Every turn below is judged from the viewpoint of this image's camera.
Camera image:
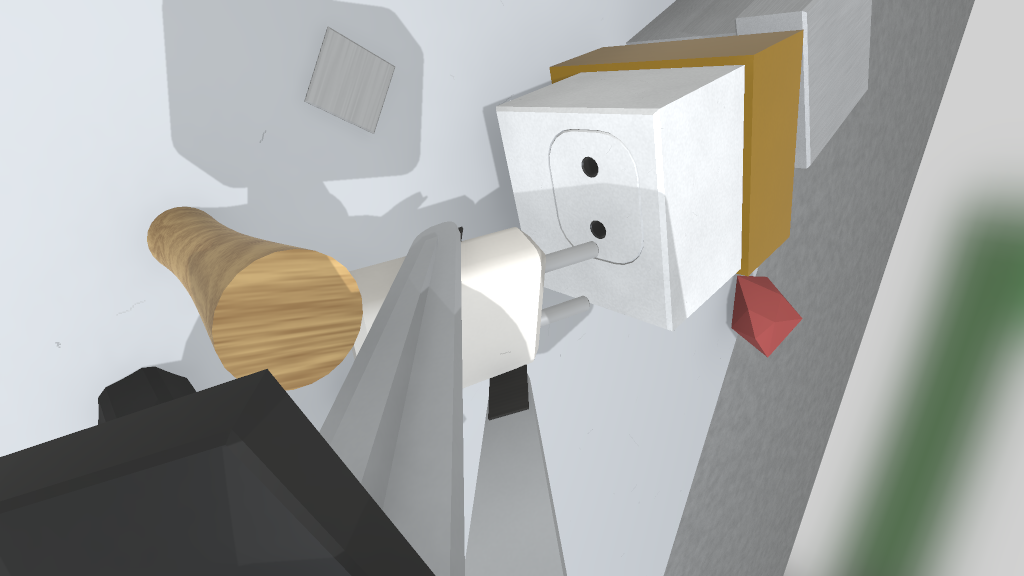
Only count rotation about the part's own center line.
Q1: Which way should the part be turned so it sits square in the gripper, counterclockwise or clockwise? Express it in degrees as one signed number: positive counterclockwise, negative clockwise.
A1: 19
